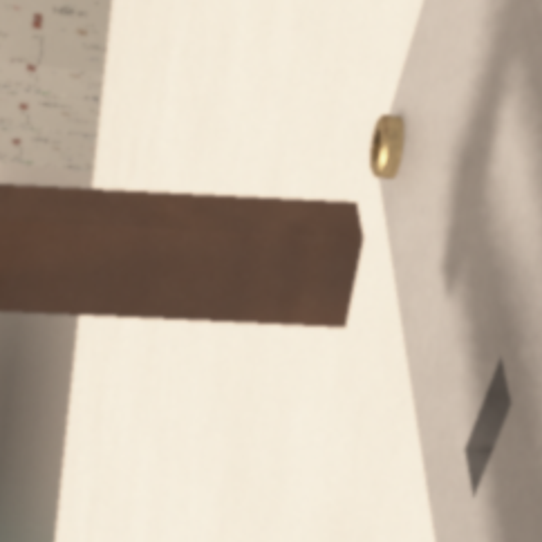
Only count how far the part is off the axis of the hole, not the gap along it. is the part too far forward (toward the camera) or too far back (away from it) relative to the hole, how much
too far back, 12.5 mm
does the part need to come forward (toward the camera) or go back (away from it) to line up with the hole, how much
forward, 12.5 mm
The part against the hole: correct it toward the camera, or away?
toward the camera
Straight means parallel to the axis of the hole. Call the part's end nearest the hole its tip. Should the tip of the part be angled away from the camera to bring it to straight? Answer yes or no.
yes
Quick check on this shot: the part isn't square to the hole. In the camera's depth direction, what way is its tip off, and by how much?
Toward the camera, 2°
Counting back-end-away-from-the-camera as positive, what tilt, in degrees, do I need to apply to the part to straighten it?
-2 degrees
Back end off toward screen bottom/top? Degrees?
Toward screen bottom, 5°
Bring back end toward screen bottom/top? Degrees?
Toward screen top, 5°
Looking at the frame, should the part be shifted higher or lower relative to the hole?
Lower
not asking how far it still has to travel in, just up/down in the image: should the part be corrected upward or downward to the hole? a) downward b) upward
a
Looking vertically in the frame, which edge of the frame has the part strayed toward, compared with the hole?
The top edge
